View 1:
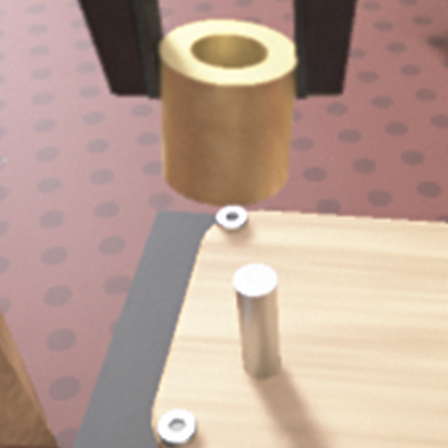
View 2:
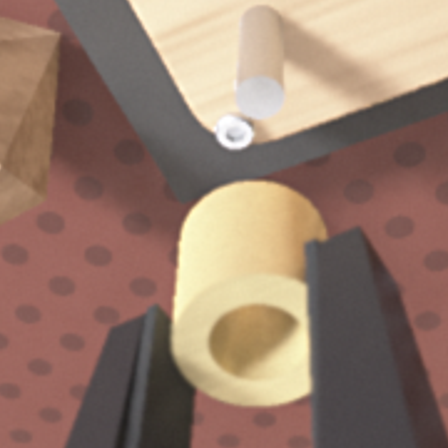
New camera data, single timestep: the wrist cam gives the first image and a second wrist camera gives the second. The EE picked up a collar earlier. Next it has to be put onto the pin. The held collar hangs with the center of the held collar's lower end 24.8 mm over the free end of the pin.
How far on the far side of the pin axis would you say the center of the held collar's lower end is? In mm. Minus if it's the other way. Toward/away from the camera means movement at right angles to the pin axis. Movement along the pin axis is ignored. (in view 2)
4.5
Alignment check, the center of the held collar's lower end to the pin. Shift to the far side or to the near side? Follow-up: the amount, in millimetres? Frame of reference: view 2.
4.5 mm to the near side
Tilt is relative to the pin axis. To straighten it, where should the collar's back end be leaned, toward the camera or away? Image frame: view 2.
It should be leaned away from the camera.
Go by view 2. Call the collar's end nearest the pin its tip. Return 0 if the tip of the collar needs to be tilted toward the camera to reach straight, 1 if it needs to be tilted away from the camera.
0
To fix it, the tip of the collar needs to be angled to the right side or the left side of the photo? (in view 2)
It needs to be angled to the right side.
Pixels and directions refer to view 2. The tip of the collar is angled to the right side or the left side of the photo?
It is angled to the left side.
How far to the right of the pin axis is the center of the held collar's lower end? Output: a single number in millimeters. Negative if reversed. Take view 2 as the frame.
-0.3
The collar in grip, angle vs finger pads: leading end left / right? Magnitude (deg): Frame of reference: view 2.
5.4° left
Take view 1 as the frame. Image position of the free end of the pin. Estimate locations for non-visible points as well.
(255, 279)
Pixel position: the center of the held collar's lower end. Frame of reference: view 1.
(225, 171)
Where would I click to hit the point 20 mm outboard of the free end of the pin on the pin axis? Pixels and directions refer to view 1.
(247, 181)
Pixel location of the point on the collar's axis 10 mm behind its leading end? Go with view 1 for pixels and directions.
(227, 107)
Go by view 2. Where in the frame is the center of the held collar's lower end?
(253, 243)
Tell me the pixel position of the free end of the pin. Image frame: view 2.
(259, 97)
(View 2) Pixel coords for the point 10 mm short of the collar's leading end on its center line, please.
(255, 295)
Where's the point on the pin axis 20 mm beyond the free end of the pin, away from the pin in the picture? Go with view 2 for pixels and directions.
(257, 187)
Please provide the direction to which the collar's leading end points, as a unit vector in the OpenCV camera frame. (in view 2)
[0.01, -0.53, 0.85]
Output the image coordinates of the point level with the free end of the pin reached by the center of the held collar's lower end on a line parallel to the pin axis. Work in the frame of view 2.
(256, 125)
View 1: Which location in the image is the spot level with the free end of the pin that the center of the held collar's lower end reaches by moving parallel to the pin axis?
(237, 296)
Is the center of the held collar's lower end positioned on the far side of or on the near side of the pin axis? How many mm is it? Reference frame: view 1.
3.4 mm to the near side
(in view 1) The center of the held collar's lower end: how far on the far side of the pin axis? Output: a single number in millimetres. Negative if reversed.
-3.4
